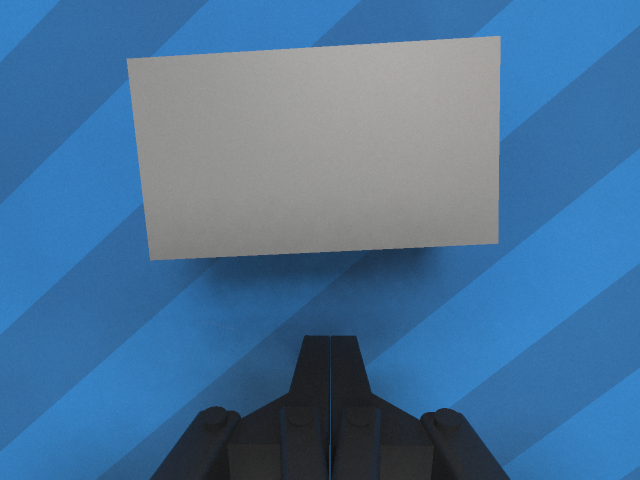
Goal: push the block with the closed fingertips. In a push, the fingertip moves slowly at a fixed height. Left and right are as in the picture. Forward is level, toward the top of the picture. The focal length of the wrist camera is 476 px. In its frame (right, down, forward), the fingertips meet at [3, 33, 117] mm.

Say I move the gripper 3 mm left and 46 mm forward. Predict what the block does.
It slides along with almost no turn.
